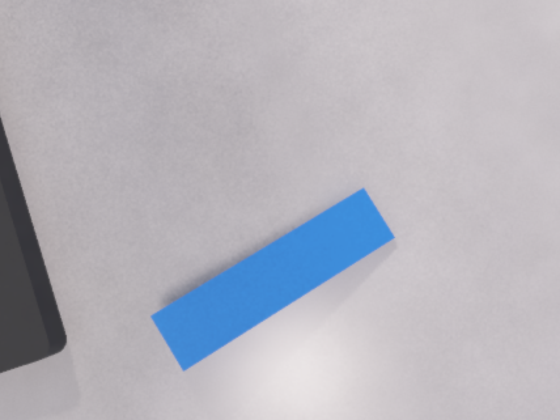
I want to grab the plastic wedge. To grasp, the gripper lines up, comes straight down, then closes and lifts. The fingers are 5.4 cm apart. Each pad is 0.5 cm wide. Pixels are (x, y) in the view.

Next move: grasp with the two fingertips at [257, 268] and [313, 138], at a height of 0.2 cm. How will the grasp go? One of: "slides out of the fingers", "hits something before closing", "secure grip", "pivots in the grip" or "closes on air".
hits something before closing
